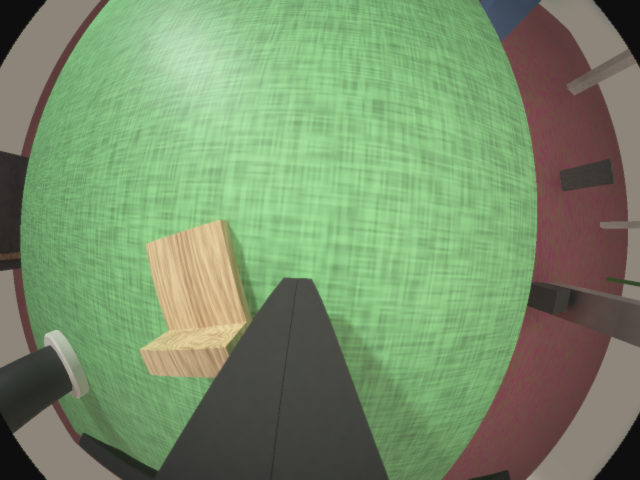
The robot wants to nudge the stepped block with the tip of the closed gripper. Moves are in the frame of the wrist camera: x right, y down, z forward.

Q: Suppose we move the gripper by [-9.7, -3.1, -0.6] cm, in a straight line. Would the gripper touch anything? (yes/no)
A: no

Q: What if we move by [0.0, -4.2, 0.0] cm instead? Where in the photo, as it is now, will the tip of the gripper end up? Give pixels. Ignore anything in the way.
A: [298, 200]

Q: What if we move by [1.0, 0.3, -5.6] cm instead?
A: [320, 346]
